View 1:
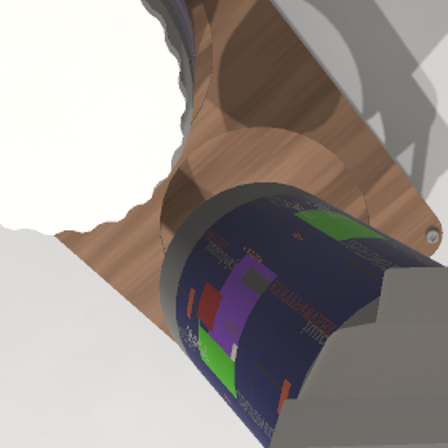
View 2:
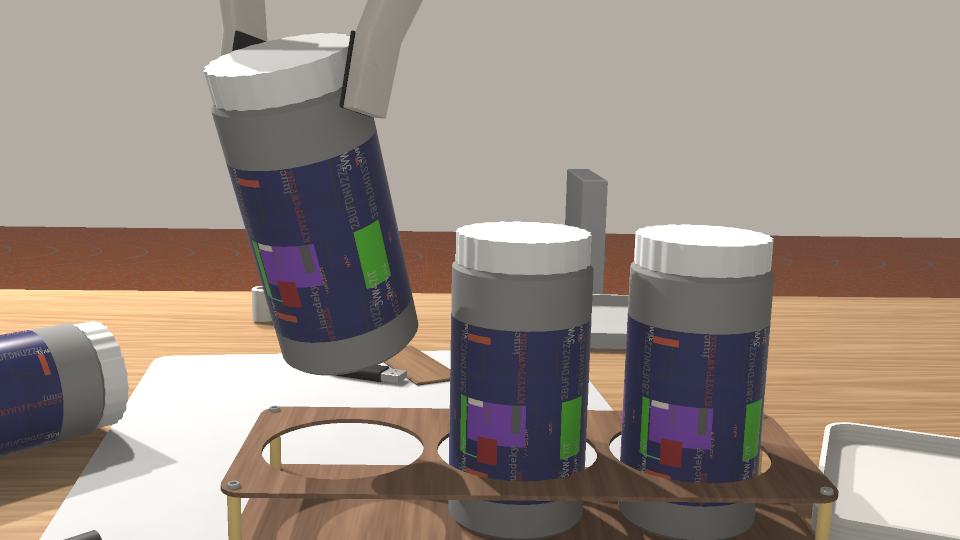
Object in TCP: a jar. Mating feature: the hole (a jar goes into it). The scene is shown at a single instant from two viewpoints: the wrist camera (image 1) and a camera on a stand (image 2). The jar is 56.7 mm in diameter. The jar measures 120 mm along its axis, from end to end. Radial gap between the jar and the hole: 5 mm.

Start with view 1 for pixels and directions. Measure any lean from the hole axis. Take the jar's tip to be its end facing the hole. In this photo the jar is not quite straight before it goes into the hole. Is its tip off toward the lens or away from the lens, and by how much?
Toward the lens, 2°

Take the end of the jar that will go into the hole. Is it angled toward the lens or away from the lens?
Toward the lens

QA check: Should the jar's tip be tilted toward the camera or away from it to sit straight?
The tip should be tilted 2° away from the camera.

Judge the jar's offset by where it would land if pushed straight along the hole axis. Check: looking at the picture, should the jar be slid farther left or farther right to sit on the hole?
Farther right

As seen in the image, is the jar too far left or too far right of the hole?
Too far left

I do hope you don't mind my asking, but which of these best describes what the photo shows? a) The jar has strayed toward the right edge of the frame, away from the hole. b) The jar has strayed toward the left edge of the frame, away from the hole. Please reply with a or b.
b

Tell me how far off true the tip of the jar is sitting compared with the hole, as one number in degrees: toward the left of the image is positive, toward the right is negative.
18°

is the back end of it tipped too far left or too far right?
right
